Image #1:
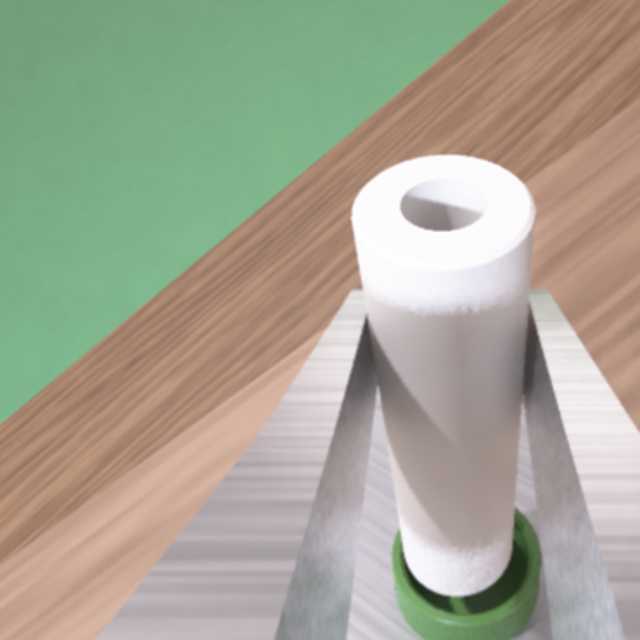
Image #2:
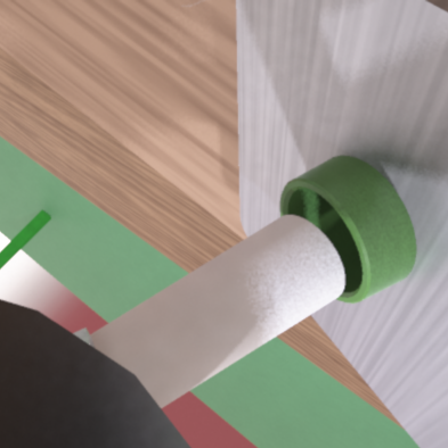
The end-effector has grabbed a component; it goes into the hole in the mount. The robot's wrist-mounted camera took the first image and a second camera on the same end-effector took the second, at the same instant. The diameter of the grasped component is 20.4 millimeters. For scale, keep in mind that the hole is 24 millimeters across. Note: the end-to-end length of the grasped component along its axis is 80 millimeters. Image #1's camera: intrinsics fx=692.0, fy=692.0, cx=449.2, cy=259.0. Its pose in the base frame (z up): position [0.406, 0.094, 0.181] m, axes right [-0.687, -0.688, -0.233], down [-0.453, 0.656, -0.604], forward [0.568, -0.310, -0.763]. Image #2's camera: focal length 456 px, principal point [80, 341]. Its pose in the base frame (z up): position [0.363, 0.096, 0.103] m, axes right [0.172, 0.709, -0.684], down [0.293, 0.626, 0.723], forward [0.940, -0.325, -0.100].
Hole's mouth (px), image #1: [466, 550]
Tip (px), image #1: [457, 540]
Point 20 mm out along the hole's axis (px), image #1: [465, 482]
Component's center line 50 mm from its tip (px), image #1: [450, 372]
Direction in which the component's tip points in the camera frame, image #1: [0.03, 0.74, 0.67]
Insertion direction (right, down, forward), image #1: [0.02, 0.83, 0.56]
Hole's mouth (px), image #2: [319, 243]
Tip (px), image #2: [305, 258]
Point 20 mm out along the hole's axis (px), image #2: [231, 289]
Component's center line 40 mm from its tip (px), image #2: [144, 359]
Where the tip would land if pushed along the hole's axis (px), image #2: [321, 250]
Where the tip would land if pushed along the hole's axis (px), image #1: [457, 551]

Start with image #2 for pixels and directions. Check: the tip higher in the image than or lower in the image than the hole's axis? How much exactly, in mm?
Lower, 1.5 mm

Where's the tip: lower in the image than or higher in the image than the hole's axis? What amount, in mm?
Lower, 1.5 mm

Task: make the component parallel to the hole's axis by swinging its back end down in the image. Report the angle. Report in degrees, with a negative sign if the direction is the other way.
-4

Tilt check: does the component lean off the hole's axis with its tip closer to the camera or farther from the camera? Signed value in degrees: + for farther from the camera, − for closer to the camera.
7

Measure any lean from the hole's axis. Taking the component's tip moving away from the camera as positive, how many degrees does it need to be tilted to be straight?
-7°
